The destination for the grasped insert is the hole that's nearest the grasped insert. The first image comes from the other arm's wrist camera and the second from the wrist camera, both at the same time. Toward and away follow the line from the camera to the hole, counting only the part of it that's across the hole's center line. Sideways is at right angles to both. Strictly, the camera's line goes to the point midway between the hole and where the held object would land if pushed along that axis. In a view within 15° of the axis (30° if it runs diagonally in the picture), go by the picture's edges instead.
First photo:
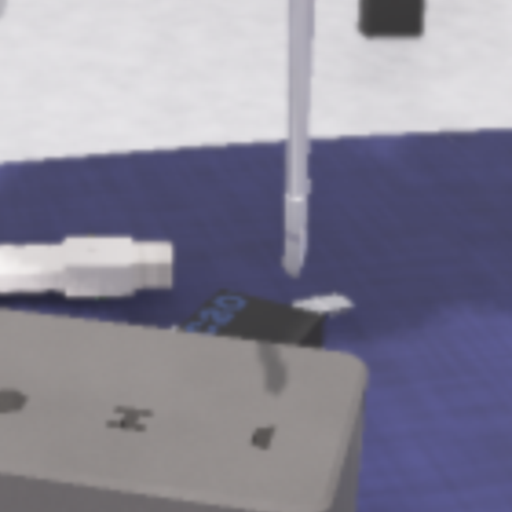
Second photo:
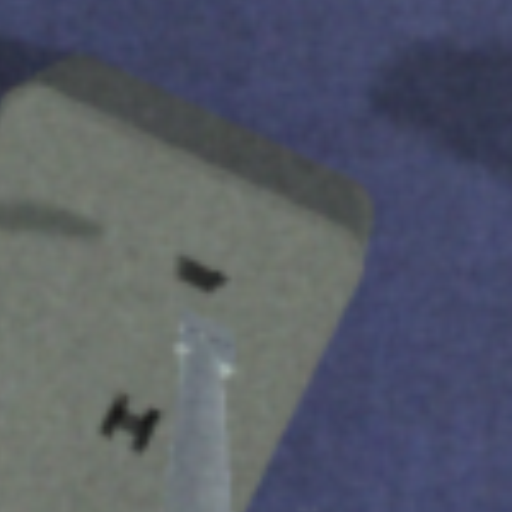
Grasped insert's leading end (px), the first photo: [294, 269]
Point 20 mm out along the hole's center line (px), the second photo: [171, 324]
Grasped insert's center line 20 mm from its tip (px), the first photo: [298, 126]

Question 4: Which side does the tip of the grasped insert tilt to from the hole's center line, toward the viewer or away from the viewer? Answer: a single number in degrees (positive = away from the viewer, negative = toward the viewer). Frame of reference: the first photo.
8

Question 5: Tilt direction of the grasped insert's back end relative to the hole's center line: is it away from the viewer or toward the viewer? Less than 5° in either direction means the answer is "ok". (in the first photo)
Toward
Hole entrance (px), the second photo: [198, 275]
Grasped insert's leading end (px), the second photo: [202, 324]
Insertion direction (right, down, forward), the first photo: [-0.05, 0.84, 0.55]

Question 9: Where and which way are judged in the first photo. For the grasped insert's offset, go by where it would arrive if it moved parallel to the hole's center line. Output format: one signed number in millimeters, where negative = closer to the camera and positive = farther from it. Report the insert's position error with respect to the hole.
-3.3

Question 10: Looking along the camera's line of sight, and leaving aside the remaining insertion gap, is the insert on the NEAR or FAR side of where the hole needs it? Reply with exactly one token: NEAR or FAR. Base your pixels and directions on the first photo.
NEAR
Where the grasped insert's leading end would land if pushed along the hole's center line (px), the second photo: [235, 258]

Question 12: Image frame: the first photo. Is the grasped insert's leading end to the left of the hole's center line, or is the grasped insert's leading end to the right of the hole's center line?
Right

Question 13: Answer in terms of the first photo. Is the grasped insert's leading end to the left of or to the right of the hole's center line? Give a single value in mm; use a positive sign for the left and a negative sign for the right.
-3.0
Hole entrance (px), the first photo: [262, 437]
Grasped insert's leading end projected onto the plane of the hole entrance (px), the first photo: [284, 451]
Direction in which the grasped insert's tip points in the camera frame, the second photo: [0.04, -0.29, 0.96]
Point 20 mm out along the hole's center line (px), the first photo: [268, 305]

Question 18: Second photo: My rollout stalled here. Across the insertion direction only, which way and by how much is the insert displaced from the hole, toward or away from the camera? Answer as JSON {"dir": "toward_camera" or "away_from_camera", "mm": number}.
{"dir": "toward_camera", "mm": 3.7}

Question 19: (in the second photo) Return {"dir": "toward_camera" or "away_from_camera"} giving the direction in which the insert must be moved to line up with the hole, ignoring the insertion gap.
{"dir": "away_from_camera"}
